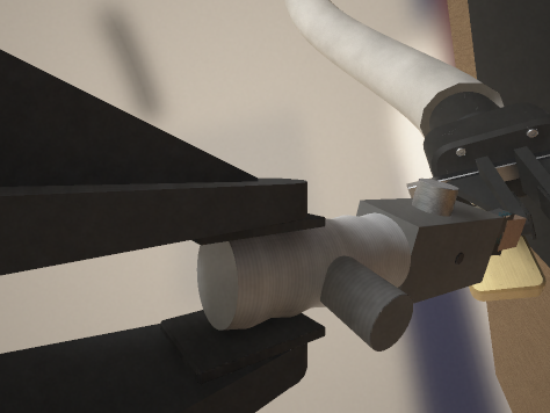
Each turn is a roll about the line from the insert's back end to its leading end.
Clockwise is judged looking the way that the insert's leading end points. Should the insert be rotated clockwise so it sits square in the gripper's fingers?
no
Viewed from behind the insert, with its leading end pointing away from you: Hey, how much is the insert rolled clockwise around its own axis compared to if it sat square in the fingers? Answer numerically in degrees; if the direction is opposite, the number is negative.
15
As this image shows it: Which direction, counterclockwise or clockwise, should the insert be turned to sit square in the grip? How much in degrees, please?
15° counterclockwise
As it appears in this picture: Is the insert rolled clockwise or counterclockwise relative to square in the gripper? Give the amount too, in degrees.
15° clockwise
